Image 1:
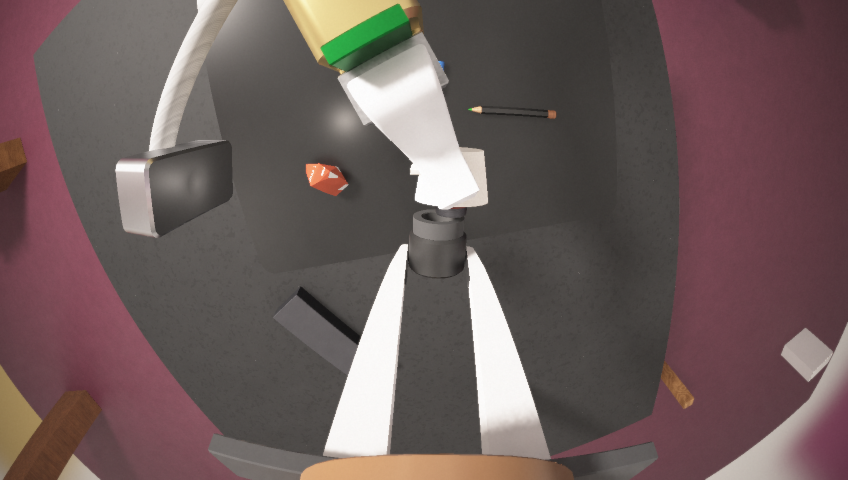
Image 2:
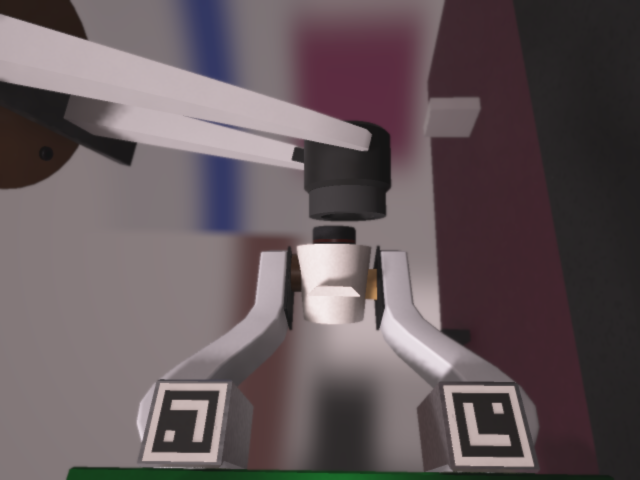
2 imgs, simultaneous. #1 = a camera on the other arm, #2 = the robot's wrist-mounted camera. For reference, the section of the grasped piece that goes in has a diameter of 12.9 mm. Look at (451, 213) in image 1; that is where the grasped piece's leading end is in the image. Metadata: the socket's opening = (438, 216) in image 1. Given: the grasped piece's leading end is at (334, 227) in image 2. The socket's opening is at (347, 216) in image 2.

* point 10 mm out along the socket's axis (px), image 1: (439, 193)
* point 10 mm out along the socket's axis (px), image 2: (347, 251)
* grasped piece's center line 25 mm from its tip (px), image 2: (333, 312)
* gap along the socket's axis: 2.6 mm
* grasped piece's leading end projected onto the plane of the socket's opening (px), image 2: (334, 219)
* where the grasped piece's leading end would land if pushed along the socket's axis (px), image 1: (450, 219)
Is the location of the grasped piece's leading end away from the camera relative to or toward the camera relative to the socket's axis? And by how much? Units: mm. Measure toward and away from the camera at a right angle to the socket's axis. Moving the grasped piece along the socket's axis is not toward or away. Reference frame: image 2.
away, 4.8 mm
